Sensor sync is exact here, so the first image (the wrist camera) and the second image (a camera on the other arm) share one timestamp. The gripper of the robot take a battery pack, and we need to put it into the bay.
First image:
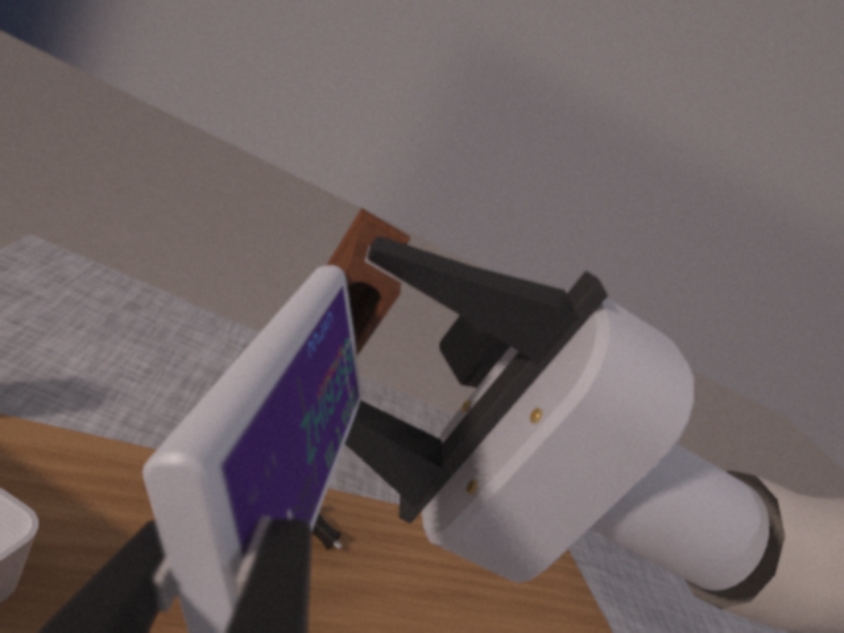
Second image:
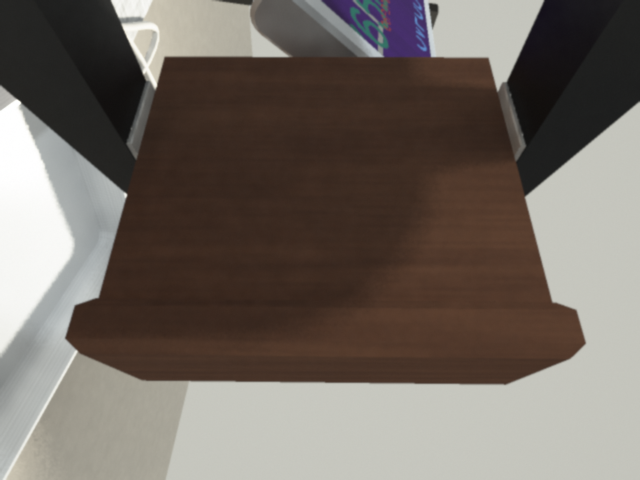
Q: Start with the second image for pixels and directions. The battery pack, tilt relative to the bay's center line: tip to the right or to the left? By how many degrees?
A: 4° left
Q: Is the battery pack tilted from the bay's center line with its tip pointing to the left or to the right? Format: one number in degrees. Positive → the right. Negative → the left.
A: -4
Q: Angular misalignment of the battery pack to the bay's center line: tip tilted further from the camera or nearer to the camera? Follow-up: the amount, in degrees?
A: 9° nearer
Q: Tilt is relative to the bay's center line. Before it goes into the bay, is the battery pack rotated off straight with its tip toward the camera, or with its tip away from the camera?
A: It's rotated with its tip toward the camera.
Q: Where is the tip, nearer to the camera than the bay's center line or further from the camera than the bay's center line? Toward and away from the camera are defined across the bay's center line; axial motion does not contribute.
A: further
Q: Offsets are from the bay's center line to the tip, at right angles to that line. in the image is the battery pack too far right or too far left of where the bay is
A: too far right
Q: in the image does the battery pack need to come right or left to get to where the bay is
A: left
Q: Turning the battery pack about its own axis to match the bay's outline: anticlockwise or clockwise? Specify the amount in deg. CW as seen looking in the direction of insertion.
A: 39° clockwise
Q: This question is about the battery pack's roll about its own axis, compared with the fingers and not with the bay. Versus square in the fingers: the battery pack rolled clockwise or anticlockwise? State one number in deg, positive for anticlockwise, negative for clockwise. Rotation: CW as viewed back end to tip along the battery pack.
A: 6
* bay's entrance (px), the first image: (332, 344)
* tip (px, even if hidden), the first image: (339, 336)
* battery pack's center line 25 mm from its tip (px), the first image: (319, 372)
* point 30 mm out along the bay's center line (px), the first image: (318, 402)
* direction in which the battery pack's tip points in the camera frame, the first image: [0.08, -0.34, 0.94]
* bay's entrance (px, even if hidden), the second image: (325, 97)
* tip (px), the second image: (357, 82)
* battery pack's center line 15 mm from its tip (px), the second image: (359, 39)
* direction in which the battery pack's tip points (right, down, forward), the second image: [-0.09, 0.80, -0.59]
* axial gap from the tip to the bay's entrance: 4.3 mm
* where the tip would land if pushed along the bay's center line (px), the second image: (358, 100)
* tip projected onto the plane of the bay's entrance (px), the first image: (340, 329)
